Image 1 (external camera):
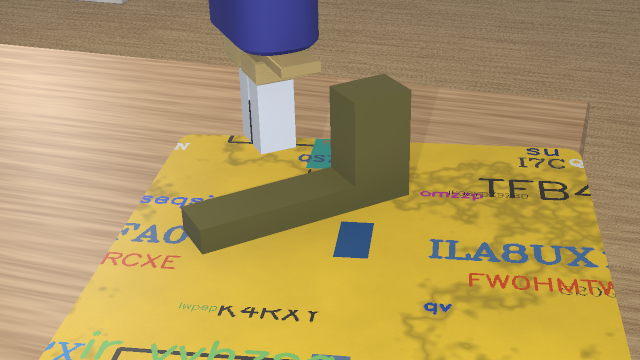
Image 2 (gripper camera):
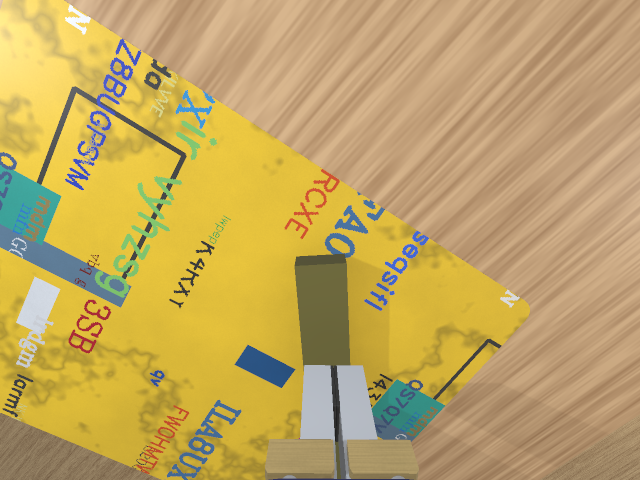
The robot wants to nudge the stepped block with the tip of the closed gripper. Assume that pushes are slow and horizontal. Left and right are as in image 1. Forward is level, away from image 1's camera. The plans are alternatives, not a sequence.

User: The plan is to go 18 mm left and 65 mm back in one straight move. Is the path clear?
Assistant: Yes.

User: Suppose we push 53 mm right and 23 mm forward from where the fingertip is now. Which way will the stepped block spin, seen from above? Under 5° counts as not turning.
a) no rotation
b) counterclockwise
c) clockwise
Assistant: a

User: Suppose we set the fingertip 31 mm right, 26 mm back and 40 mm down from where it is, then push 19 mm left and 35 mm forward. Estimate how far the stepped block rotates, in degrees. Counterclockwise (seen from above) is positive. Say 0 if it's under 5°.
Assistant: -37
